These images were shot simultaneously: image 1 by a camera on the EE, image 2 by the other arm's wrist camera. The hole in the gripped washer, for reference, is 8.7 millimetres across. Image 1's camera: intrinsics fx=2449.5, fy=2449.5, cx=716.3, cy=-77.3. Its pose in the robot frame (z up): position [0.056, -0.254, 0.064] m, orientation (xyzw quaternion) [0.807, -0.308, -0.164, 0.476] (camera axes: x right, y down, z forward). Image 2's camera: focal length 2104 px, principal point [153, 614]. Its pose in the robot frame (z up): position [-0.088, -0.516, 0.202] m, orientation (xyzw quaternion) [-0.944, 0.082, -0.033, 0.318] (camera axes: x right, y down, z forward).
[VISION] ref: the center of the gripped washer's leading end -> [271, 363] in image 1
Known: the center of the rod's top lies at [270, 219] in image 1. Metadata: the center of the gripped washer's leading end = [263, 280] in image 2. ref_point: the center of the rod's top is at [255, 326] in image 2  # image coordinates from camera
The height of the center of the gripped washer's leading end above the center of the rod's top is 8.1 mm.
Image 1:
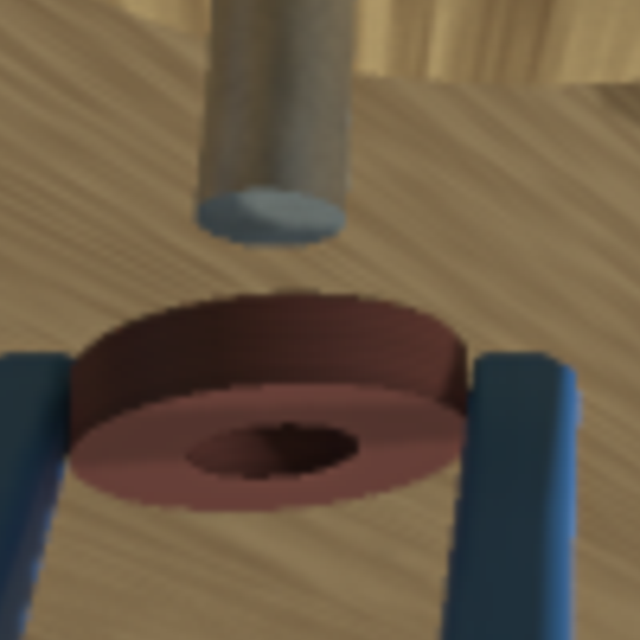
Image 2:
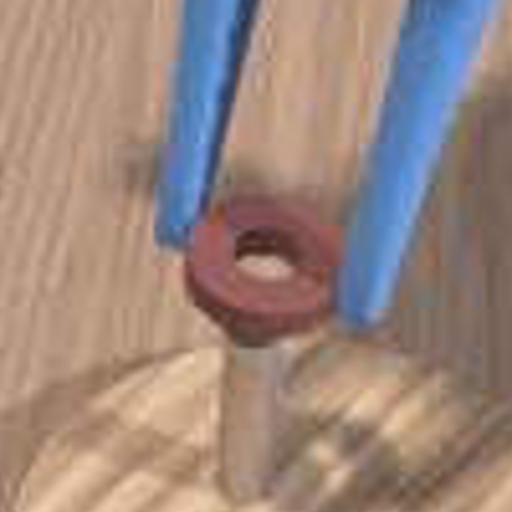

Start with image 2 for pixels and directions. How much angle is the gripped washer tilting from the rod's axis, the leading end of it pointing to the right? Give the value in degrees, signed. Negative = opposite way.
-4.3

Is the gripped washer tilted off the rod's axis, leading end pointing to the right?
no

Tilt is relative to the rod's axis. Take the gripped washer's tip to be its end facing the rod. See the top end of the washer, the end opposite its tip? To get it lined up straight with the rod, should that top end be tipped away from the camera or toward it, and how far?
Away from the camera, 2.3 degrees.

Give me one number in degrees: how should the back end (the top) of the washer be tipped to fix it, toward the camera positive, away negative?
-2.3°
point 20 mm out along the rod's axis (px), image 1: [245, 595]
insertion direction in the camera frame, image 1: [-0.03, -0.87, 0.49]
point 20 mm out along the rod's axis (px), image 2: [263, 206]
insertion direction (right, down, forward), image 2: [-0.01, 0.61, 0.80]
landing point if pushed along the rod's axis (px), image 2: [260, 327]
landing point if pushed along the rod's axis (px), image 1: [280, 217]
